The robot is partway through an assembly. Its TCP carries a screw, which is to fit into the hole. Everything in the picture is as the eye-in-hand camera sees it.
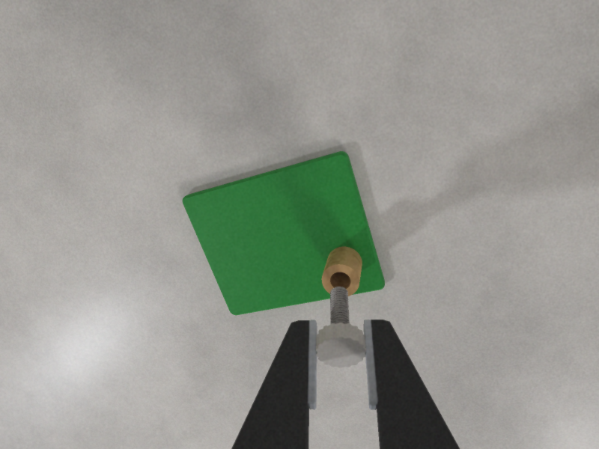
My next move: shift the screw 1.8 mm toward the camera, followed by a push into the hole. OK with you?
Not yet. Swing the screw's back end 10° left and 13° toward the camera, pivoting on its tip. Then make that move, and slide it straight in.
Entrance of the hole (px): (340, 281)
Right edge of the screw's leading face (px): (347, 293)
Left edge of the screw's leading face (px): (330, 291)
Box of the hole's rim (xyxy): [330, 272, 350, 290]
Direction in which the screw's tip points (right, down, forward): [0.05, -0.60, 0.80]
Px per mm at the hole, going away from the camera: 2.6
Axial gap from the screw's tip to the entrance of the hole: 4.2 mm
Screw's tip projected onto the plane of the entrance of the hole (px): (340, 285)
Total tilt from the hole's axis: 17°
